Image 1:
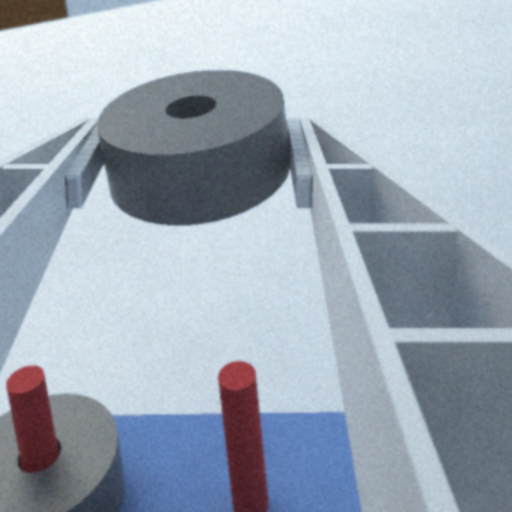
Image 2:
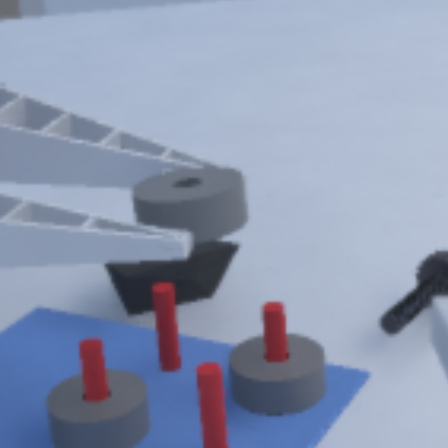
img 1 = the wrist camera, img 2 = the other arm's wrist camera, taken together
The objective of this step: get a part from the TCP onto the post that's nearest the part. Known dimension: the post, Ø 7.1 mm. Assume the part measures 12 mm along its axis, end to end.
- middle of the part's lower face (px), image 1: (200, 171)
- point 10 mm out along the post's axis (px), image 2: (205, 336)
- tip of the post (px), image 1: (236, 374)
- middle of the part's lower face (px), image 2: (193, 225)
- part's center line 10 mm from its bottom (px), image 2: (188, 190)
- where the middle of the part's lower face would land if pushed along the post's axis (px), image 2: (205, 363)
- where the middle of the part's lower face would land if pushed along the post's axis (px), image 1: (224, 383)
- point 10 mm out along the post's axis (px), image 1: (231, 327)
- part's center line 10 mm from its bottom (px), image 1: (192, 118)
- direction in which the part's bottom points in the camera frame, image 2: [0.13, 0.96, 0.23]
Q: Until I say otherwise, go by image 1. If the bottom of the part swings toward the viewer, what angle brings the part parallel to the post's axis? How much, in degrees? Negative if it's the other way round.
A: 4
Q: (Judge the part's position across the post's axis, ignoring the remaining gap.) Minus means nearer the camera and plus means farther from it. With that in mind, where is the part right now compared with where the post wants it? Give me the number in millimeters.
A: -2 mm
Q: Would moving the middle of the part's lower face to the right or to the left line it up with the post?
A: right
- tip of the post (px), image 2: (208, 368)
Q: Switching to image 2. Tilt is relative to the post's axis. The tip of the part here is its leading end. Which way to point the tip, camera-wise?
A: Away from the camera.
